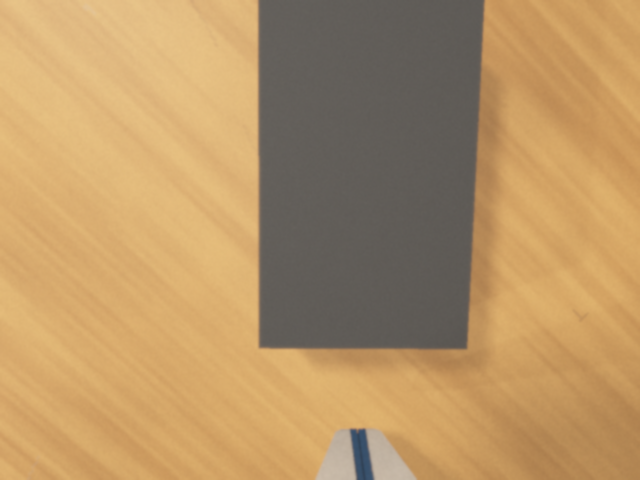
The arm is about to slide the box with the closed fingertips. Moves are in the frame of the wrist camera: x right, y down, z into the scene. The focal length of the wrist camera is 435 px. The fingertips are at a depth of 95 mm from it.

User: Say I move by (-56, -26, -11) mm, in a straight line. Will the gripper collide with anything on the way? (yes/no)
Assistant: no

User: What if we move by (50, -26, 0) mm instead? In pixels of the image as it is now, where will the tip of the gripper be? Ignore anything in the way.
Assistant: (585, 316)

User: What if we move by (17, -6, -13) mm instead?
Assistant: (452, 432)
